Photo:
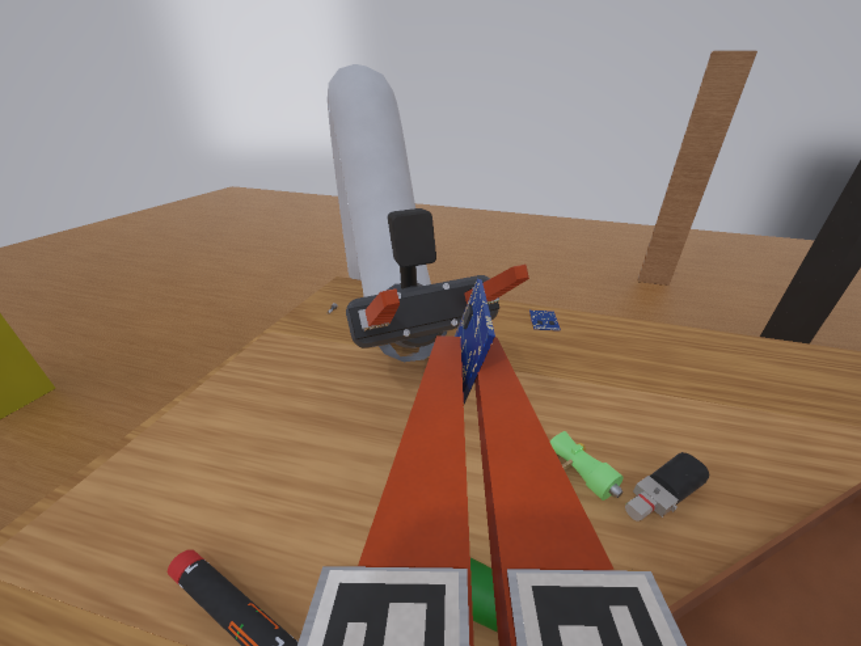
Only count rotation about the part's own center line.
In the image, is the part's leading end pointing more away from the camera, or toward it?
away

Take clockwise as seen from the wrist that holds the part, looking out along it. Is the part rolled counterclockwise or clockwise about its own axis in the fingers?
clockwise

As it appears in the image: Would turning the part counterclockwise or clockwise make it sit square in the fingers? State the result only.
counterclockwise

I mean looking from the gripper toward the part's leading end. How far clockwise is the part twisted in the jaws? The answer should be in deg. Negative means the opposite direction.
19
